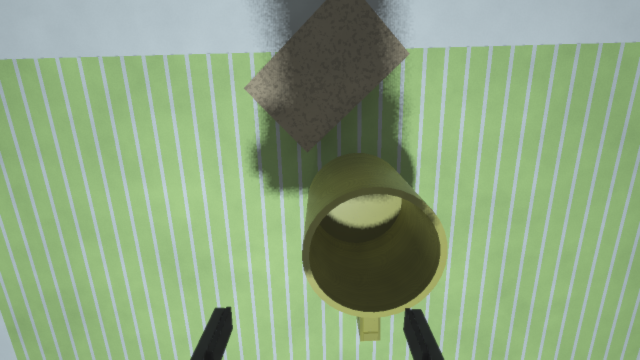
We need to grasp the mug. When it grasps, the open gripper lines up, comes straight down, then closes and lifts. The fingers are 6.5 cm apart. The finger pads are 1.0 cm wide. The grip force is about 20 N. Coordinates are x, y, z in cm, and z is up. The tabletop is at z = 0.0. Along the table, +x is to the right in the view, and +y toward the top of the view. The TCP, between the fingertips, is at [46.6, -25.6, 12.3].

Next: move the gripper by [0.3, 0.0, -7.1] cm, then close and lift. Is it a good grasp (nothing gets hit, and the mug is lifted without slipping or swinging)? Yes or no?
Yes

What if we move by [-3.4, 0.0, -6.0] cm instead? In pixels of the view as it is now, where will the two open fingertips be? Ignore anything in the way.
[200, 244] and [316, 245]

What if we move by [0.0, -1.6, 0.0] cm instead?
[235, 352] and [401, 353]

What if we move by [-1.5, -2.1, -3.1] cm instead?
[221, 310] and [354, 311]

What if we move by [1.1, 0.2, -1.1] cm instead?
[265, 296] and [423, 297]

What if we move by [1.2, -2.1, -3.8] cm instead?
[279, 300] and [406, 301]

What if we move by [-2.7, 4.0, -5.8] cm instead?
[204, 175] and [329, 176]

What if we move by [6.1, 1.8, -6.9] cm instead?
[368, 208] and [482, 209]

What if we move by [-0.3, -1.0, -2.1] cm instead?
[240, 304] and [384, 305]
